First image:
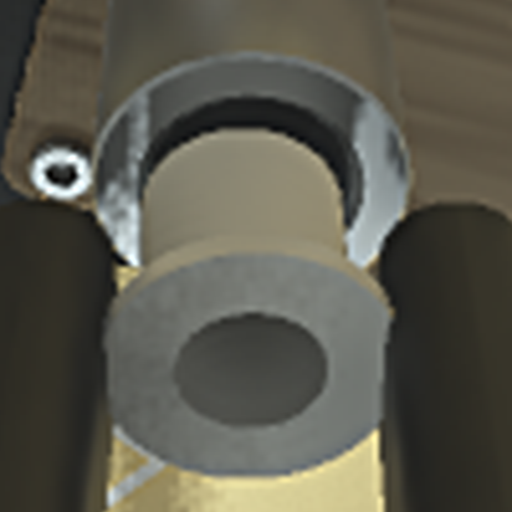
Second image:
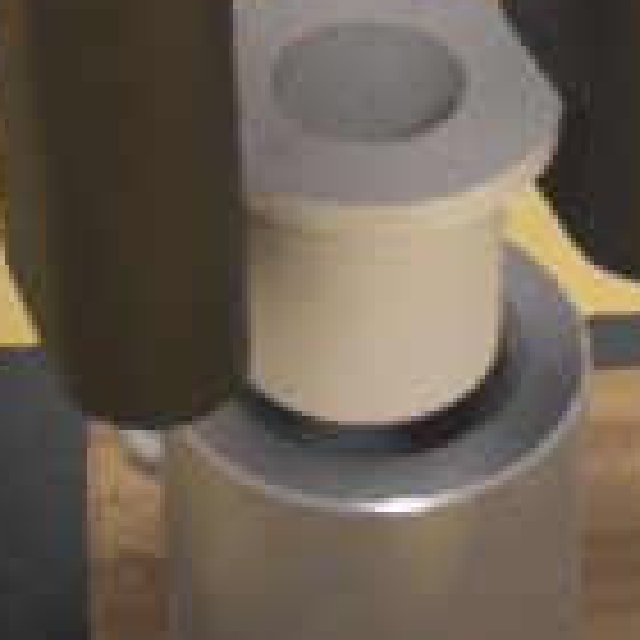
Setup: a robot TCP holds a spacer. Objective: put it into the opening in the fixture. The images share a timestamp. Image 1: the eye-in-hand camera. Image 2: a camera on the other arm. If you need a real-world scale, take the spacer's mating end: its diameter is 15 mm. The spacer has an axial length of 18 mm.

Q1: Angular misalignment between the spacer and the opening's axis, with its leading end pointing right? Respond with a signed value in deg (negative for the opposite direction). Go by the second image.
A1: -1
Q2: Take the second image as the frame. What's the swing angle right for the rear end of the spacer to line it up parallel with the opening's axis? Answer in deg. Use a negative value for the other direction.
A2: -1
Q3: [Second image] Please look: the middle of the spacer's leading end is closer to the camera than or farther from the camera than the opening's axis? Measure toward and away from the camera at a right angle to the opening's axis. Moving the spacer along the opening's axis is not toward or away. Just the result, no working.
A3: Closer
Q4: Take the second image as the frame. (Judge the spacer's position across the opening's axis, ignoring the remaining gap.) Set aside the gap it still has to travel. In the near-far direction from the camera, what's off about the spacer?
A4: It's too near the camera.
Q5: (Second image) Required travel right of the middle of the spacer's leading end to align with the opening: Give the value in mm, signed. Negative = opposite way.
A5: 0.5
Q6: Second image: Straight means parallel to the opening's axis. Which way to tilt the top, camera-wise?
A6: Toward the camera.
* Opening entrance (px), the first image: x=250, y=189
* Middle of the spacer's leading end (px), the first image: x=240, y=211
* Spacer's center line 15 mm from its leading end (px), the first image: x=249, y=346
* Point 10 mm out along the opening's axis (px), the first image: x=252, y=276
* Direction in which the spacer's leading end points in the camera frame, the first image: [-0.01, -0.56, 0.83]
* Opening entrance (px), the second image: x=371, y=347
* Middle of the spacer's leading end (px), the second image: x=362, y=329
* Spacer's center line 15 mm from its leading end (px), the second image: x=366, y=118
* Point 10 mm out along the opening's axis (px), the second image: x=370, y=215
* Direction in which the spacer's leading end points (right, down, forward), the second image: [0.04, 0.77, 0.64]
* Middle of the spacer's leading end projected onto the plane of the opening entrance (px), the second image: x=362, y=356
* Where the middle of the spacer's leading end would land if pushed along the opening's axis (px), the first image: x=240, y=194
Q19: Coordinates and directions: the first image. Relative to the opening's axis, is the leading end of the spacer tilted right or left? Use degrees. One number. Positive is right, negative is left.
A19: -2
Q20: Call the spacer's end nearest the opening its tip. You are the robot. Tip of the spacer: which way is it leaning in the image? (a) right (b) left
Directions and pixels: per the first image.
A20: b
